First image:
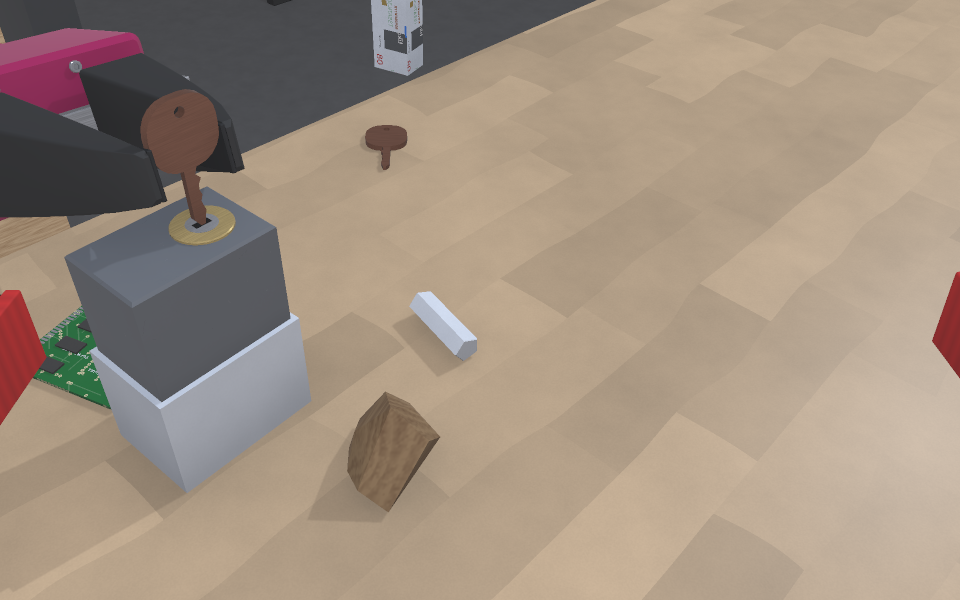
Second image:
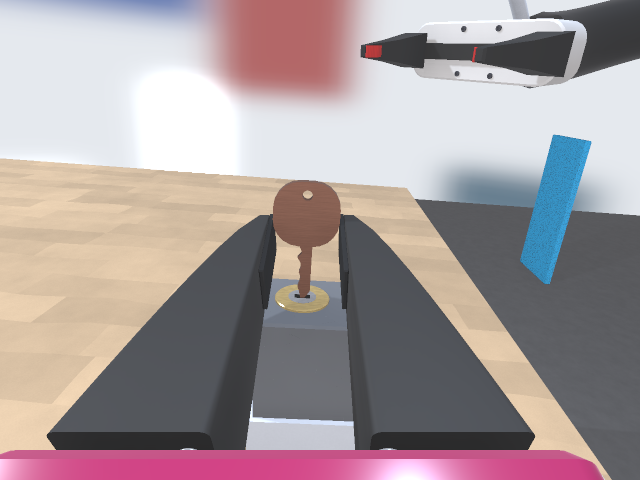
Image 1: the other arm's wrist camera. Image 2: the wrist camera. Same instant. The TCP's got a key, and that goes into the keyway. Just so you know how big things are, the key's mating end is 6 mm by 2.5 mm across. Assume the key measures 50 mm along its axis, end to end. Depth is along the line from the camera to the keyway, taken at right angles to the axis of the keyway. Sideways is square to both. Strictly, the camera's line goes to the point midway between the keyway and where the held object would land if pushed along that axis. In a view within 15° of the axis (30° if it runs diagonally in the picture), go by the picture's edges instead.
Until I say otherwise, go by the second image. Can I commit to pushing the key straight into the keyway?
Yes. It's lined up and straight, so guide it straight in.

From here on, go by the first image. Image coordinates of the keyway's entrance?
(201, 223)

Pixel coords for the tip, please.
(201, 222)

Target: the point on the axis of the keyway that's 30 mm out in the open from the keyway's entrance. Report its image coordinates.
(185, 150)

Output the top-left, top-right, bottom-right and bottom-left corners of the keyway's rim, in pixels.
(191, 225), (206, 217), (212, 220), (196, 228)

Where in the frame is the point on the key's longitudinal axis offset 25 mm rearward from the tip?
(188, 163)

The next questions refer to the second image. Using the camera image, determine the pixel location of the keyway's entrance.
(302, 296)

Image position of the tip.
(302, 296)

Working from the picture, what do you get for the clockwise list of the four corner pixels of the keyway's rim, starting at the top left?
(294, 294), (310, 294), (310, 298), (294, 297)

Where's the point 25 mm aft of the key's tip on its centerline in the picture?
(305, 242)

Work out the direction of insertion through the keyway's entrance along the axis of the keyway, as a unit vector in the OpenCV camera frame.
[-0.06, 0.94, 0.35]

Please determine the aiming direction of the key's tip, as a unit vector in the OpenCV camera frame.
[-0.06, 0.93, 0.35]

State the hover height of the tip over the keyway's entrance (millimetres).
0.2

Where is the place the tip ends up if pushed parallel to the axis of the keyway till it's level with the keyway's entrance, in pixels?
(302, 296)

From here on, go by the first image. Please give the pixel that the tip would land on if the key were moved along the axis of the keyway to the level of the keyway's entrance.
(201, 223)
